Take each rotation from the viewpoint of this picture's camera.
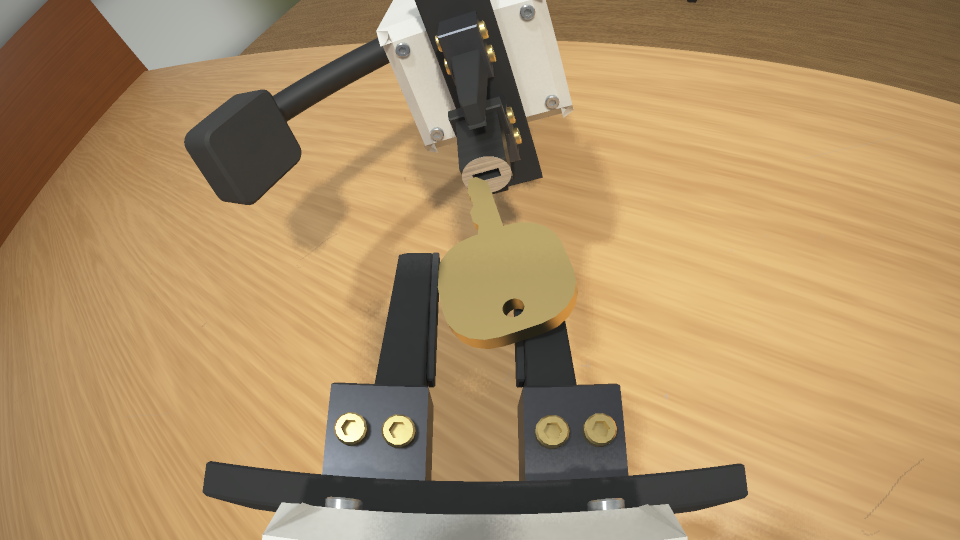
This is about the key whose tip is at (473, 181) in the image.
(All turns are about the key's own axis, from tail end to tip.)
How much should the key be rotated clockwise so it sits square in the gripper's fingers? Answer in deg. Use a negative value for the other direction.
15
